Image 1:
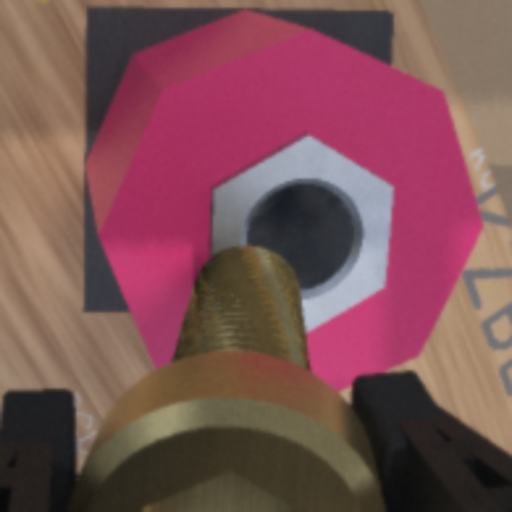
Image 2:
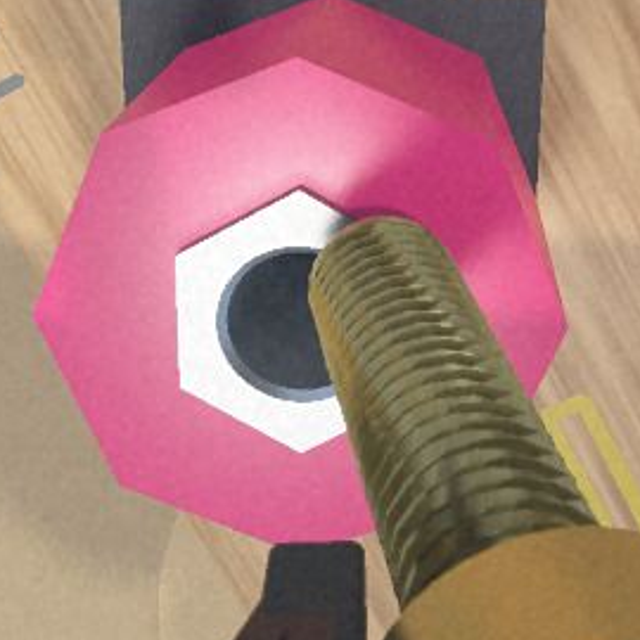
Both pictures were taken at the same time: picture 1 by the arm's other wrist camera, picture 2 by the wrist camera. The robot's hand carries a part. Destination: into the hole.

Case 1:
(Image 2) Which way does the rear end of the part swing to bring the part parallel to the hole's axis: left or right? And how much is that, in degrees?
13.4° left

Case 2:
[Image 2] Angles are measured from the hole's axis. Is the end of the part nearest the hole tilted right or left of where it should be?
left

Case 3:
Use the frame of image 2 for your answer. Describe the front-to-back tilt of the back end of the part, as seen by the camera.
Leaning away from the camera

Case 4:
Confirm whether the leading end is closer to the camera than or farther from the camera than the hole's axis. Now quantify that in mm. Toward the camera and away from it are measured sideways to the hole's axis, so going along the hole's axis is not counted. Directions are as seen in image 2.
11 mm closer

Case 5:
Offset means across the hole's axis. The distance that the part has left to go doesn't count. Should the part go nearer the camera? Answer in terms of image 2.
No

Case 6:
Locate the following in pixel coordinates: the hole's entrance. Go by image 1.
(302, 240)

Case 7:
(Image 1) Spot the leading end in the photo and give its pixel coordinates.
(246, 295)

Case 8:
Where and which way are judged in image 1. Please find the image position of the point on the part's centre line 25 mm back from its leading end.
(242, 339)

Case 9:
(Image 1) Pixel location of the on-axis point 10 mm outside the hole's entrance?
(317, 256)

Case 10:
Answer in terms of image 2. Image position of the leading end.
(380, 280)

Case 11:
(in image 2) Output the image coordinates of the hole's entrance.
(300, 325)

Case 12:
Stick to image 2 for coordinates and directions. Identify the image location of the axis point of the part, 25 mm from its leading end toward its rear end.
(419, 373)

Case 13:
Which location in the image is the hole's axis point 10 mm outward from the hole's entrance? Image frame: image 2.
(292, 356)

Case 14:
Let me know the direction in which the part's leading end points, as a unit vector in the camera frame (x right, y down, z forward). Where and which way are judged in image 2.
[-0.20, -0.35, 0.92]

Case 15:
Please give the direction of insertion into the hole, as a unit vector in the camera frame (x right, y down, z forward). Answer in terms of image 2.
[0.02, -0.28, 0.96]

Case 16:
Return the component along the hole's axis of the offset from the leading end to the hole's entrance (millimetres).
5

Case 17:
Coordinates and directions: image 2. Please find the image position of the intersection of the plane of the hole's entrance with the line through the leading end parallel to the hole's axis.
(381, 268)

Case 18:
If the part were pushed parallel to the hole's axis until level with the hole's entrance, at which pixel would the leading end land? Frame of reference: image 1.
(241, 287)
